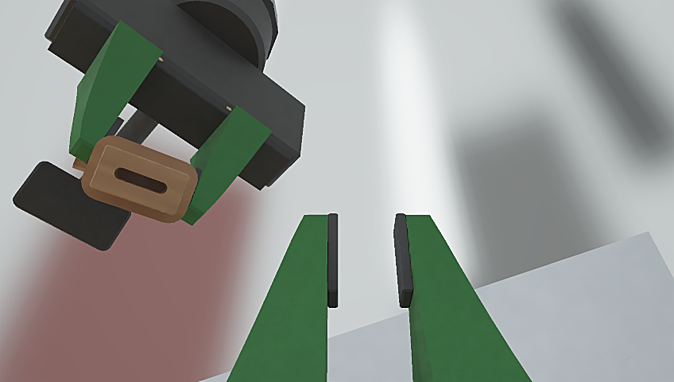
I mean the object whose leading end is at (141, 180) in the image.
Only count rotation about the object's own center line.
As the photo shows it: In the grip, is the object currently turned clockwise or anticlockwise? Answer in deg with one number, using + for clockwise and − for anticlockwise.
-12
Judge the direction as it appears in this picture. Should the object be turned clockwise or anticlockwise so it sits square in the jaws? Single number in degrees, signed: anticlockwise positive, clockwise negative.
-12
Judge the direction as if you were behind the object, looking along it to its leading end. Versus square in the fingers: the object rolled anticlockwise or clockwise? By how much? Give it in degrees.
Clockwise, 12°
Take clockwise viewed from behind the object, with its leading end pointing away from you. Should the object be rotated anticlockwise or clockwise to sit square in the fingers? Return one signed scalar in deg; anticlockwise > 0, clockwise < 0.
12
